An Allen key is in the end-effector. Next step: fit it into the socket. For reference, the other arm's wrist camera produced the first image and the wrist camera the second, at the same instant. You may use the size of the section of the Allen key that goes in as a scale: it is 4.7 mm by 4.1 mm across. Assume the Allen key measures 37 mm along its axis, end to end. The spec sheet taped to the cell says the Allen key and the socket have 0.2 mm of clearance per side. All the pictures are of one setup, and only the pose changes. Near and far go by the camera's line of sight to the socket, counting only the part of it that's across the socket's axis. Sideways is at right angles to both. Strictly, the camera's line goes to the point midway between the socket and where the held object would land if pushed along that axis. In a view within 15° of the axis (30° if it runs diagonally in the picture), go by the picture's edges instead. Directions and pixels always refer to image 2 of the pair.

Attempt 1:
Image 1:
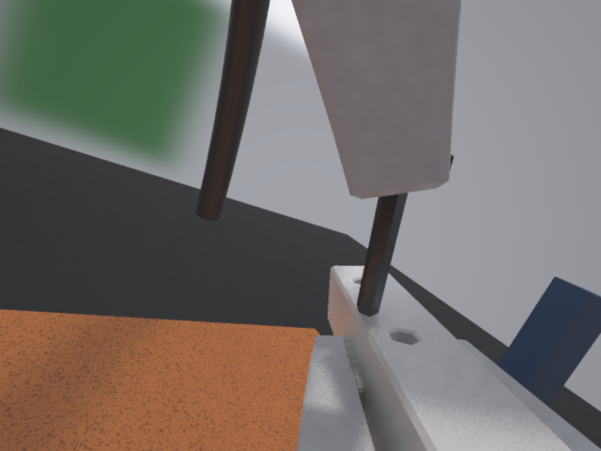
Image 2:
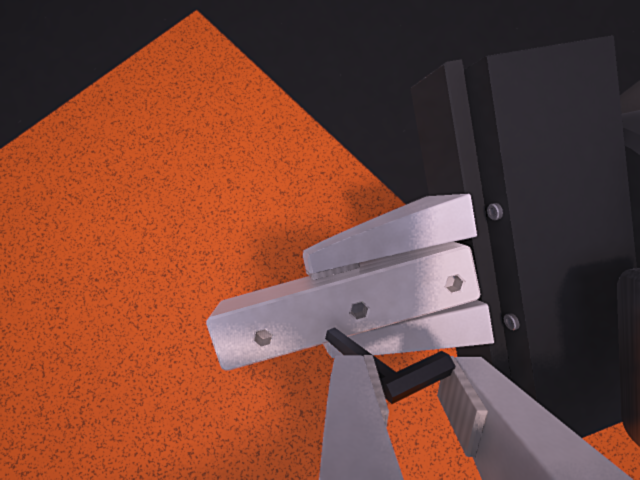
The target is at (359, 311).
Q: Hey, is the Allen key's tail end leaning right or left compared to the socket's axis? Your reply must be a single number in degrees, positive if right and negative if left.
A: 16
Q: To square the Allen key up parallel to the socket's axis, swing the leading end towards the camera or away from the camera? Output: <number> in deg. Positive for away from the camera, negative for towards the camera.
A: 0
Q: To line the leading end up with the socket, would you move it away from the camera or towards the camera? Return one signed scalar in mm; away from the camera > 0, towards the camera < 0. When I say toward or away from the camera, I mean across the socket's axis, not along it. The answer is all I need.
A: -3.6
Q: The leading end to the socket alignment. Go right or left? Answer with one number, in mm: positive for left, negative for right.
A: -9.4
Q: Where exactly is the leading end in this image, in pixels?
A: (332, 335)
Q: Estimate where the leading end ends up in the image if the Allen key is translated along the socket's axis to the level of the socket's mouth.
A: (332, 334)

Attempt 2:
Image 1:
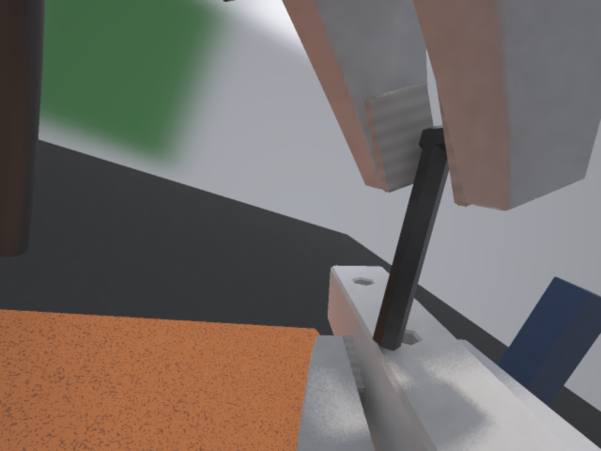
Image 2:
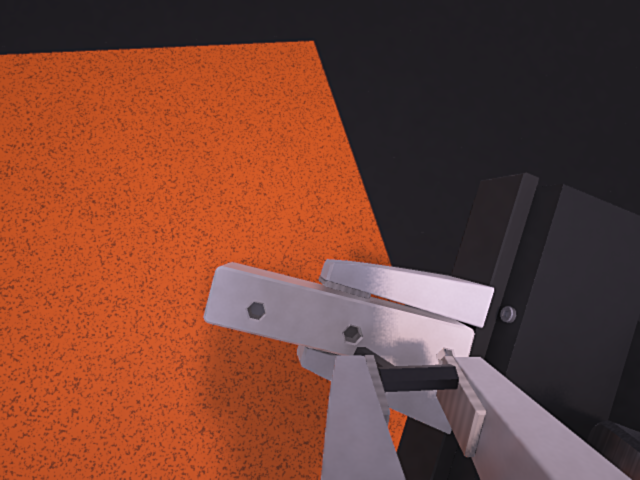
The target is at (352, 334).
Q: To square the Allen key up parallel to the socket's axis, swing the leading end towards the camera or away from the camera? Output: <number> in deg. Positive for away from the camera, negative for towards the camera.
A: -10
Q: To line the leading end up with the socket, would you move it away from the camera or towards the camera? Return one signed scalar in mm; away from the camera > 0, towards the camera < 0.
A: -6.0
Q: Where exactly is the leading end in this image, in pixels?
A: (361, 354)
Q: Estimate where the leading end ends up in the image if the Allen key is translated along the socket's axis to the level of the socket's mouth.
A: (361, 353)

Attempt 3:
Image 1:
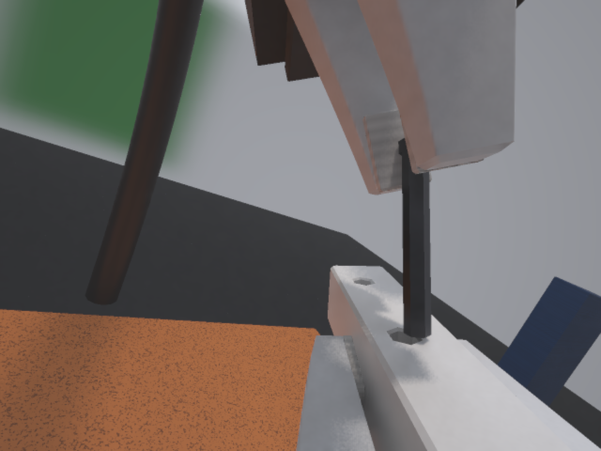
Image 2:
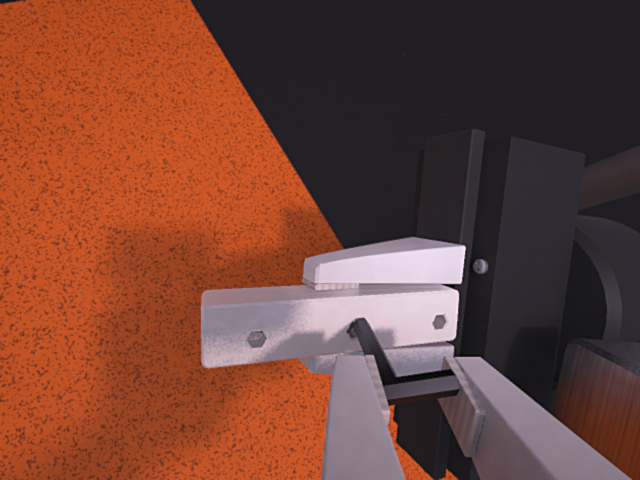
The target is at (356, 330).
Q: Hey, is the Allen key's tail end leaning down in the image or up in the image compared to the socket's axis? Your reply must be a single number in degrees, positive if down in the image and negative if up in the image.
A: 10
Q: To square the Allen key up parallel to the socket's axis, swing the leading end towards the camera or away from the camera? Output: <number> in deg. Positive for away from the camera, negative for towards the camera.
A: -10
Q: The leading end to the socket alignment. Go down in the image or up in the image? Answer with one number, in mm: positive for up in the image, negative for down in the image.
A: -2.1
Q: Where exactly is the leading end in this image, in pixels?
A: (360, 324)
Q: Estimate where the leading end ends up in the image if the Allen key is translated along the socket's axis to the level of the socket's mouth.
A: (359, 323)

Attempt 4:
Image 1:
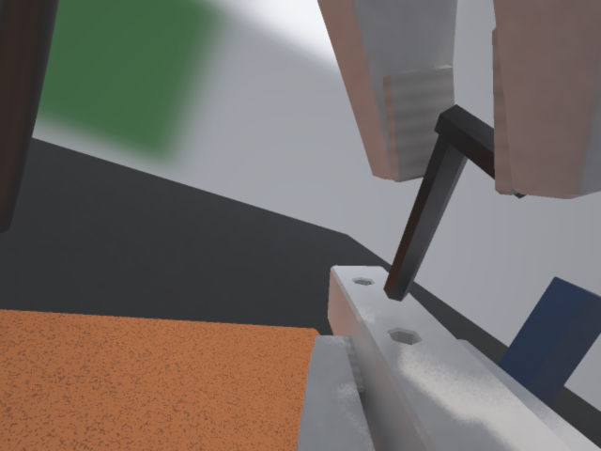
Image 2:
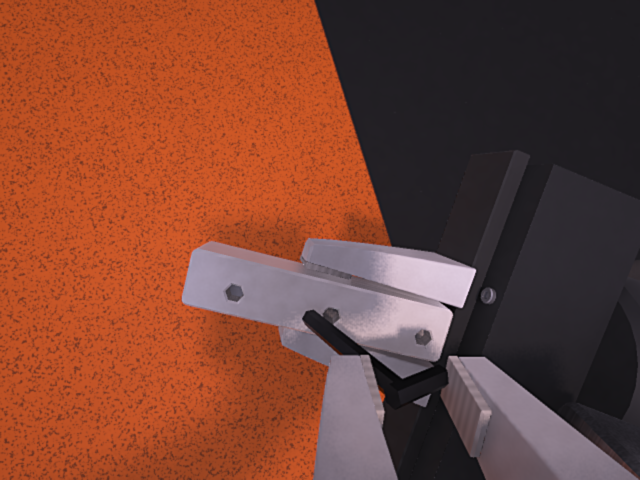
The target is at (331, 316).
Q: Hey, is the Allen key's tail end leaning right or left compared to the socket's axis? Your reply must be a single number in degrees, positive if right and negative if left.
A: 27
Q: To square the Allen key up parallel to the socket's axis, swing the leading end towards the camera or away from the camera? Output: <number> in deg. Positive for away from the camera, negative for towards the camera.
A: 14
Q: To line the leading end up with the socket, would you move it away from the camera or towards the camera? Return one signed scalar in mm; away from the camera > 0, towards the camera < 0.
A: 3.0
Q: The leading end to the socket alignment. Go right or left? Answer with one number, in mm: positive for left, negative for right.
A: -6.1
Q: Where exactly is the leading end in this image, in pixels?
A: (308, 316)
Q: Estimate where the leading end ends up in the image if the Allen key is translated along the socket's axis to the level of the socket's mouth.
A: (308, 310)

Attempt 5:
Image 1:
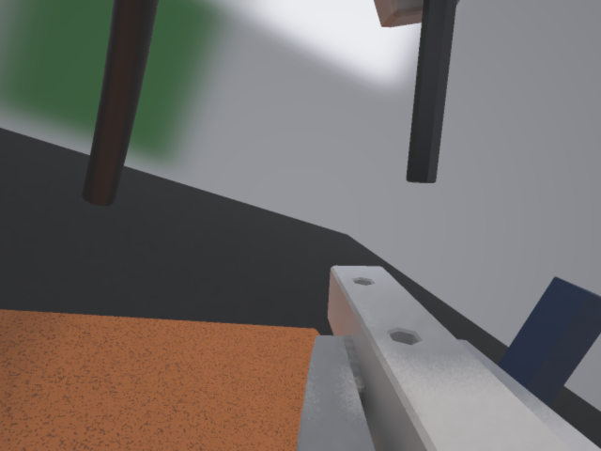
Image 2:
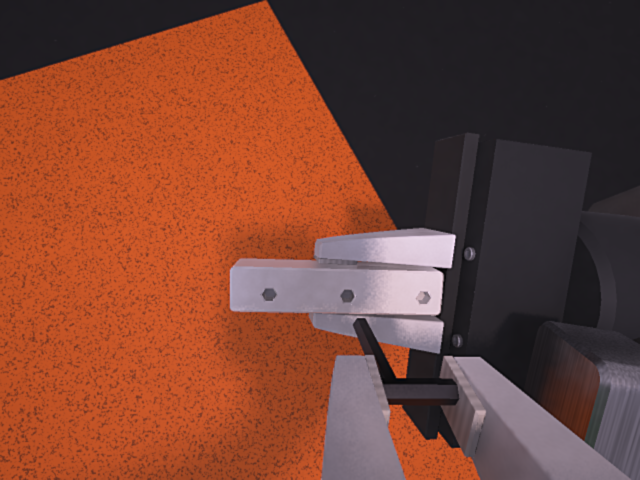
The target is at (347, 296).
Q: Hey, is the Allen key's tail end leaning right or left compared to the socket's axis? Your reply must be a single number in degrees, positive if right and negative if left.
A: 0
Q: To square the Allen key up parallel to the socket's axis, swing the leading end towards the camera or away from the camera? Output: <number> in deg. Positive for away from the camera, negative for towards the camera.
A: 0
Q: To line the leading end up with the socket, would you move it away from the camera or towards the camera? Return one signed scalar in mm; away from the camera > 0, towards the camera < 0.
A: 0.0
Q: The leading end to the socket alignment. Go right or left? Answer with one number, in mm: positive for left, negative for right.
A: 0.0
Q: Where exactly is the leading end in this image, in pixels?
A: (360, 324)
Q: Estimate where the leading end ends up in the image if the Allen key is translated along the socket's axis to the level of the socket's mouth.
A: (347, 296)

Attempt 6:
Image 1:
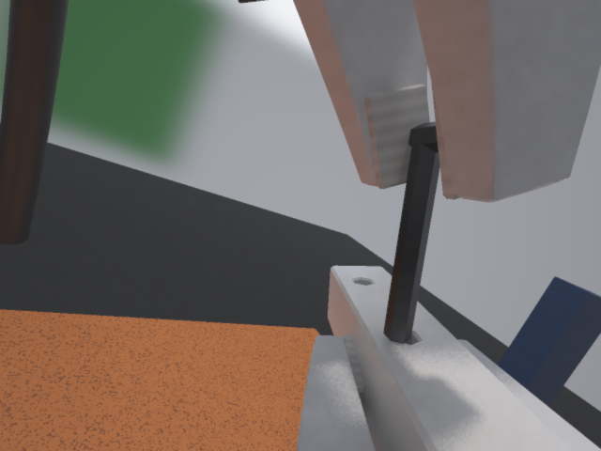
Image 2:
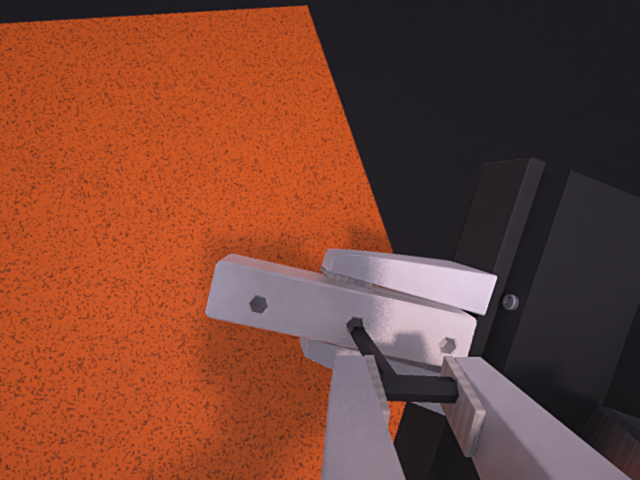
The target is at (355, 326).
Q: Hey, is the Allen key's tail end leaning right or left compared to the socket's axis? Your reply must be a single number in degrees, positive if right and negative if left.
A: 2
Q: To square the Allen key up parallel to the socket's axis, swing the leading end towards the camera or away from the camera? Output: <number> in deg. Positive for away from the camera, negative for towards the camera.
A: -2
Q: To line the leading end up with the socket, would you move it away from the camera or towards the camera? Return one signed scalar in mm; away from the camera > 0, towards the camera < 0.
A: -2.1
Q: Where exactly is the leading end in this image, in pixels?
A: (358, 333)
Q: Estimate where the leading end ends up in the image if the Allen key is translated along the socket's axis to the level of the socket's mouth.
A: (357, 333)
